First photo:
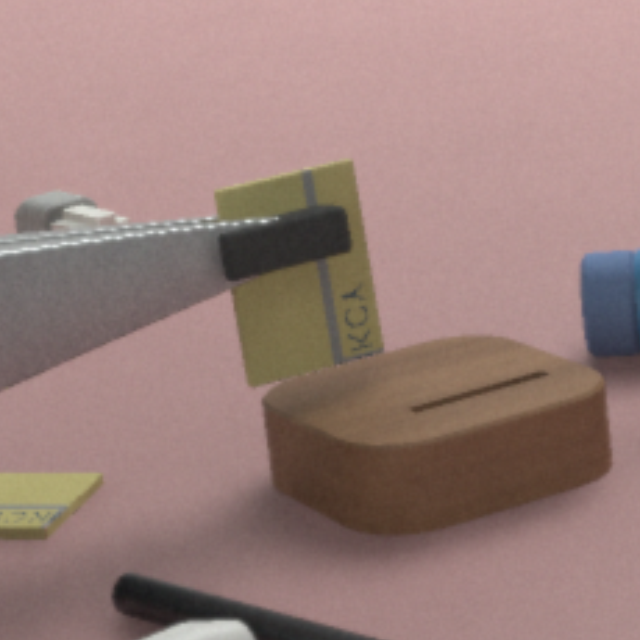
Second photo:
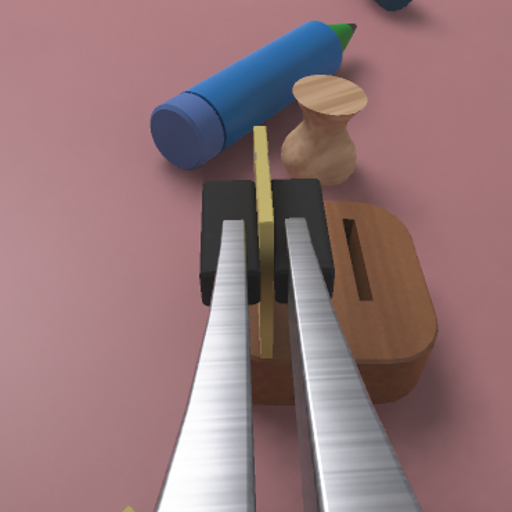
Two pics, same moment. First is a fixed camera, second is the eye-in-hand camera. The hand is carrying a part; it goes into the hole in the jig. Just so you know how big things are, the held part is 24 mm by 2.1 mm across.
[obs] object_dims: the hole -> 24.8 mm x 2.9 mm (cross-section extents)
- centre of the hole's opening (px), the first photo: (479, 391)
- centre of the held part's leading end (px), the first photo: (317, 369)
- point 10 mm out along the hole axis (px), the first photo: (472, 330)
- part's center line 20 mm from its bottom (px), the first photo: (296, 248)
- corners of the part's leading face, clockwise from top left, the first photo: (247, 386), (378, 351), (385, 352), (253, 388)
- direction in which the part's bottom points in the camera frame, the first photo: [0.17, 0.98, 0.13]
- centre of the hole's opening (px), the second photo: (356, 257)
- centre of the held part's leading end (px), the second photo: (263, 306)
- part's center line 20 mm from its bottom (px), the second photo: (263, 227)
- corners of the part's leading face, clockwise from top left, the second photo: (255, 261), (266, 260), (272, 358), (260, 359)
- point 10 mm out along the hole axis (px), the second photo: (366, 222)
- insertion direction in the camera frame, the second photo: [-0.13, 0.71, 0.69]
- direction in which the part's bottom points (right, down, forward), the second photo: [-0.04, 0.71, 0.70]
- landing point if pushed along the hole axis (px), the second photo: (262, 317)
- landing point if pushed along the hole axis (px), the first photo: (319, 388)
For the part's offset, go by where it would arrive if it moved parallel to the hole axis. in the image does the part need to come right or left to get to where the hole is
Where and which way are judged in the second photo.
right
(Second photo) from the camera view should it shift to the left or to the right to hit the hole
to the right
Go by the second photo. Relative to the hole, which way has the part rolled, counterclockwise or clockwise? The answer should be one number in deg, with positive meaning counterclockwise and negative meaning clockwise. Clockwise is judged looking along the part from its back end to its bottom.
-0.6
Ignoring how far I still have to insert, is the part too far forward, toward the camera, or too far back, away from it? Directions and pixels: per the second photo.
It's too far forward.
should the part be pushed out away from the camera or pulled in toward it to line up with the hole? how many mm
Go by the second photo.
pushed out away from the camera, 21.8 mm
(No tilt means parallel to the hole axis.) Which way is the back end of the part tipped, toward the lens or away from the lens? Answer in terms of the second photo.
Toward the lens
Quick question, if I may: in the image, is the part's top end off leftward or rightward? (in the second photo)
It is off 5.1° leftward.
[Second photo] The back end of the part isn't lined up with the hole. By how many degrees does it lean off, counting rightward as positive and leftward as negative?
-5.1°
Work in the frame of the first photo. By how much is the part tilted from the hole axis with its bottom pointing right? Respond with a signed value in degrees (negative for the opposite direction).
2.7
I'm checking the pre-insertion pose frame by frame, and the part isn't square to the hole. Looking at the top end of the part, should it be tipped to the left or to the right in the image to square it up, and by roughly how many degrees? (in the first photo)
To the right, about 2.7°
